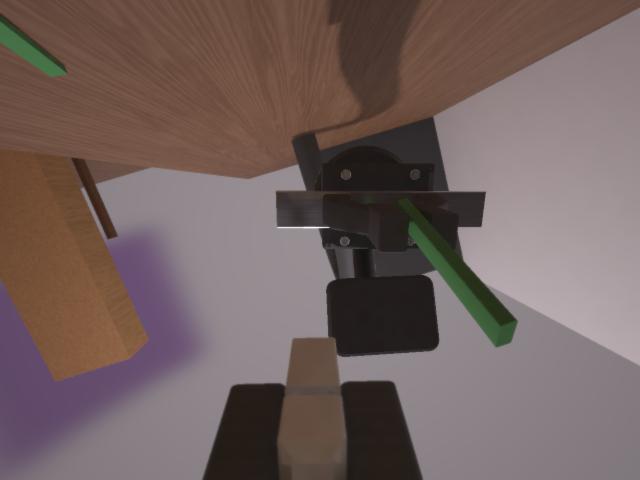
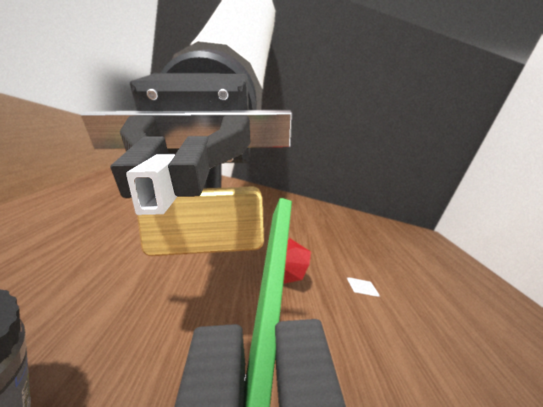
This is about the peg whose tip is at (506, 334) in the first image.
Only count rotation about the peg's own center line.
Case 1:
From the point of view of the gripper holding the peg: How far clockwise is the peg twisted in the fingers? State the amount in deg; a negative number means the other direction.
14
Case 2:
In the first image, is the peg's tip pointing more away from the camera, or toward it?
Toward
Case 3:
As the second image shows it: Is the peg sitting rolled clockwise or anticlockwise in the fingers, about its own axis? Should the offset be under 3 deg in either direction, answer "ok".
Clockwise
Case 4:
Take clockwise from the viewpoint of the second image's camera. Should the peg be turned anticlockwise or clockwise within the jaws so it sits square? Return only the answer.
Anticlockwise
